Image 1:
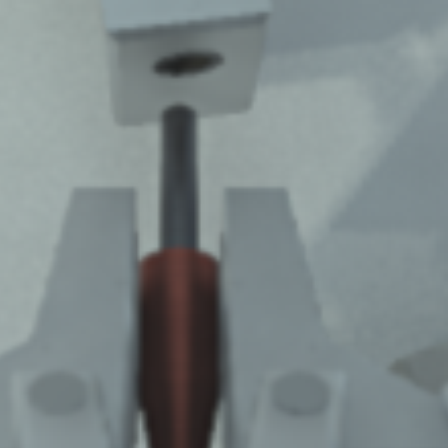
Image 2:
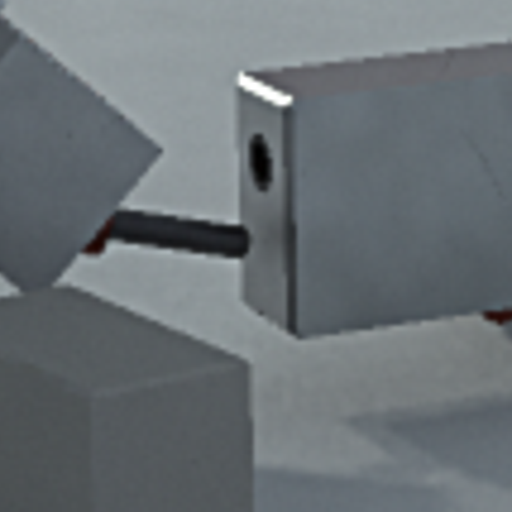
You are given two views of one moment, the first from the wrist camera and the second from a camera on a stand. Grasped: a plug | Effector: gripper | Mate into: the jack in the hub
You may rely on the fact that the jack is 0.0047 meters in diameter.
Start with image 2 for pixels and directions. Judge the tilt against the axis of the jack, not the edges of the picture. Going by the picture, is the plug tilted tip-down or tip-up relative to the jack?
tip-down
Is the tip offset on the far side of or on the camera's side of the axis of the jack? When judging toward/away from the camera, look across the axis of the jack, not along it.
Far side
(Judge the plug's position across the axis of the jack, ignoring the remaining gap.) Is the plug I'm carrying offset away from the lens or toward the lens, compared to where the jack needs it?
It's offset away from the lens.
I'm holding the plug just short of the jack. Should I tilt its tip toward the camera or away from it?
Away from the camera.
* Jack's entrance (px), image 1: (188, 63)
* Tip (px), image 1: (179, 110)
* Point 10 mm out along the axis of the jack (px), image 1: (201, 159)
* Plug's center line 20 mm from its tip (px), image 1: (179, 283)
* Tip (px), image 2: (246, 243)
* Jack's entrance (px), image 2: (260, 162)
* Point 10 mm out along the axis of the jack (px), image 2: (182, 172)
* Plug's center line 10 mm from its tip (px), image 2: (167, 232)
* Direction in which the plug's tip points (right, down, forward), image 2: [0.95, 0.17, 0.28]
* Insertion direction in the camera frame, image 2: [0.92, -0.08, 0.38]
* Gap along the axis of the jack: 1.6 mm
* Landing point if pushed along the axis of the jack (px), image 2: (259, 241)
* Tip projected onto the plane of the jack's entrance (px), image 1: (177, 96)
